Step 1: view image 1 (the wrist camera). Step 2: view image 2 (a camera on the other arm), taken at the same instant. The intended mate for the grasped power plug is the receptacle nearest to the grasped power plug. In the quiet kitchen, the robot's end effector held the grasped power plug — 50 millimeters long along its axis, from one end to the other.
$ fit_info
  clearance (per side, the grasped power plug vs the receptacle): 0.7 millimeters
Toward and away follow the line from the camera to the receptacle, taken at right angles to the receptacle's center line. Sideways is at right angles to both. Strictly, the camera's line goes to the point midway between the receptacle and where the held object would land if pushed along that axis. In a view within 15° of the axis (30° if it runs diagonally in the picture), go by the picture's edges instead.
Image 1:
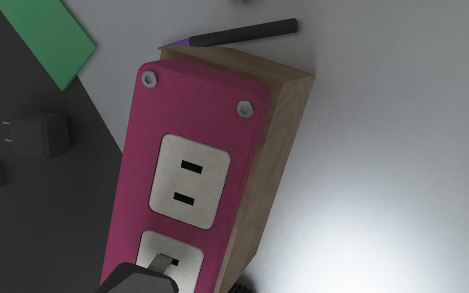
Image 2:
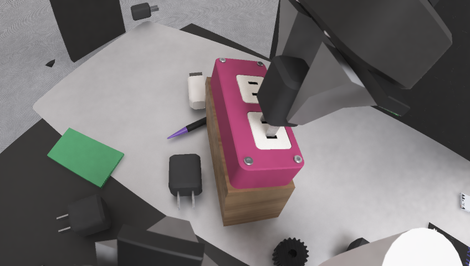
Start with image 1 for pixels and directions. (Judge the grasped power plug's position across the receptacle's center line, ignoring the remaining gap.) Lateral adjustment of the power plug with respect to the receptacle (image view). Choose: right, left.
Right
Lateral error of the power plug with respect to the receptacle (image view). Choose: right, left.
Left
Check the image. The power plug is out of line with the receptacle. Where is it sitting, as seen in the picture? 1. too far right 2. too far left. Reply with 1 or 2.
2
